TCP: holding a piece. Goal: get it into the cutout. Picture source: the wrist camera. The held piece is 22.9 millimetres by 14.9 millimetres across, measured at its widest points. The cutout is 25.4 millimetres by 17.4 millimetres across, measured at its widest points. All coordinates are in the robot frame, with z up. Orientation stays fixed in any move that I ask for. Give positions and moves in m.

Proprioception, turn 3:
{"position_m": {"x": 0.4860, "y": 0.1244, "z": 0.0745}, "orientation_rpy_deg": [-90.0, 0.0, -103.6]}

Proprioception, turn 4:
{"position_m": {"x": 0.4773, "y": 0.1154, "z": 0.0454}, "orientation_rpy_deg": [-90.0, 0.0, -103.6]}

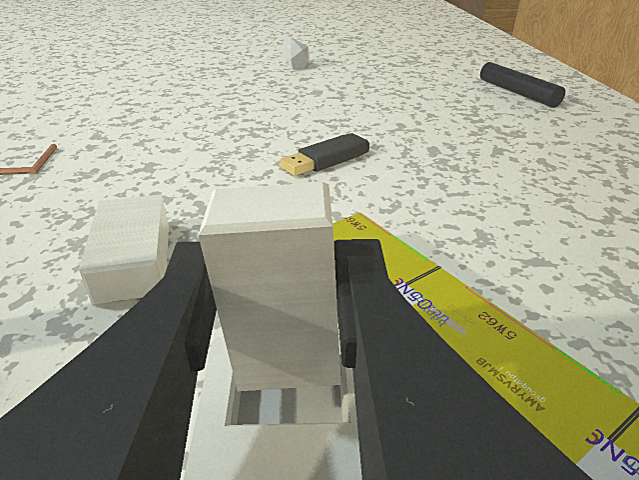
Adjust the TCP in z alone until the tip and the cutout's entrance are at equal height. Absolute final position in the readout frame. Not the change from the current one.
{"x": 0.4773, "y": 0.1154, "z": 0.0415}
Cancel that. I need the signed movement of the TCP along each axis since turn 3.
{"x": -0.0087, "y": -0.0090, "z": -0.0291}
